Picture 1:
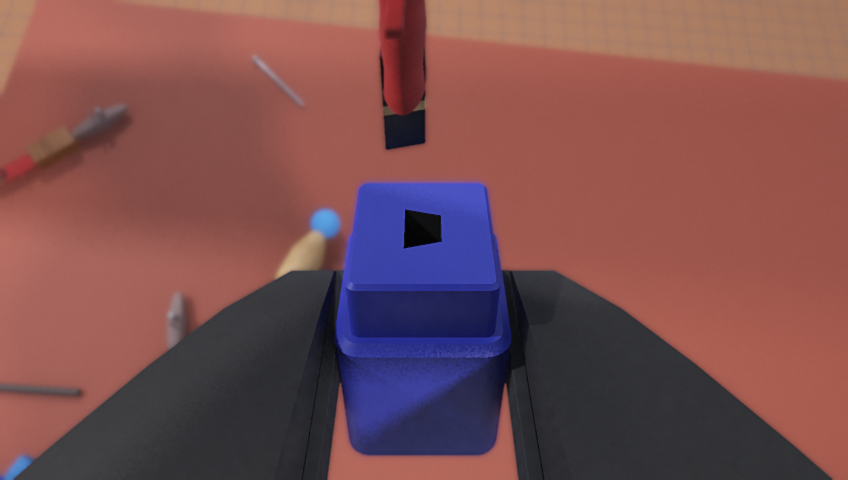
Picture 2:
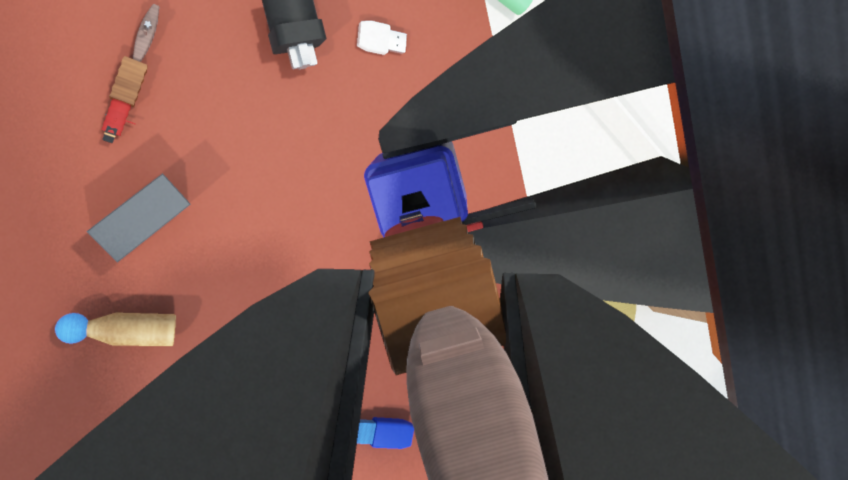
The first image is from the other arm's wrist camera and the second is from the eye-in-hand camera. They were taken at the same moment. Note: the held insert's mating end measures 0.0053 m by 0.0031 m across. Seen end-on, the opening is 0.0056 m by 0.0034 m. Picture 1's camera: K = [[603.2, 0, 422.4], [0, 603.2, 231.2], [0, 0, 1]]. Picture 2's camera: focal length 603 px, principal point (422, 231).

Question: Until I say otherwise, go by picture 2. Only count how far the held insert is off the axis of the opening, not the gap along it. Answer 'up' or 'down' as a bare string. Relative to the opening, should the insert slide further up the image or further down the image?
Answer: up
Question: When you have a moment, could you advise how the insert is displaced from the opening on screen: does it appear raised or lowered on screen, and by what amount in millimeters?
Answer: Lowered, 1.3 mm
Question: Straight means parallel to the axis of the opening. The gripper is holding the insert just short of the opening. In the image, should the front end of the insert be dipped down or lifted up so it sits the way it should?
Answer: up
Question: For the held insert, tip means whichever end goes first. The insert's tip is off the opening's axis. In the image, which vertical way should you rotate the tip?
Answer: Up
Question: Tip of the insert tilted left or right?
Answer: Left
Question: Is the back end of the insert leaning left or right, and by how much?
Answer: Right, 7.6°
